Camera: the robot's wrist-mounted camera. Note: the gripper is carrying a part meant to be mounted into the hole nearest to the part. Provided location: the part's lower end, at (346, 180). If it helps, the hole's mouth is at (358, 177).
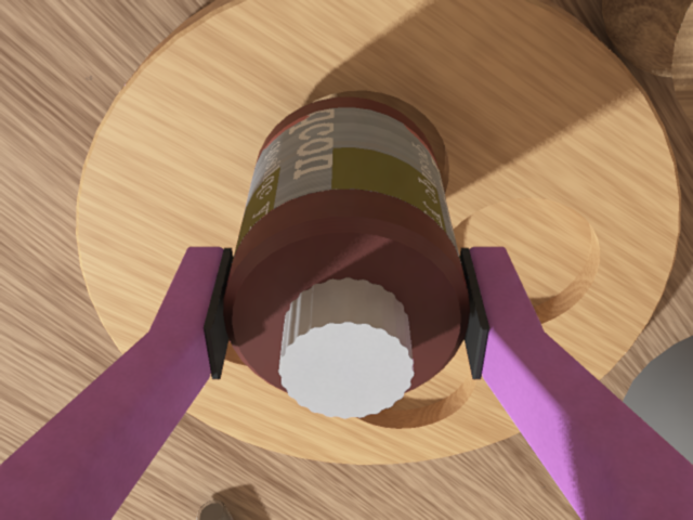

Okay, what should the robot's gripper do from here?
Shift the part 0.32 cm right and 0.31 cm to the far side. Then guide it straight in.
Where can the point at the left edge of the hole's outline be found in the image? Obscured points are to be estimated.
(268, 178)
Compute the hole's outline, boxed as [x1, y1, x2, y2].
[268, 90, 449, 251]
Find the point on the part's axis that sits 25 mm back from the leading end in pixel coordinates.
(346, 233)
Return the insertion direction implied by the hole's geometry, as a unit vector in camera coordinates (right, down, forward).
[0.00, -0.58, 0.81]
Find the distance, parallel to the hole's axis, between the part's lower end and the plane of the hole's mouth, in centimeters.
0.74 cm
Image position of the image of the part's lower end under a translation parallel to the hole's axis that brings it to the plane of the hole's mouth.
(346, 167)
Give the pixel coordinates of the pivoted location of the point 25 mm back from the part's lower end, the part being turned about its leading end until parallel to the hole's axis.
(346, 233)
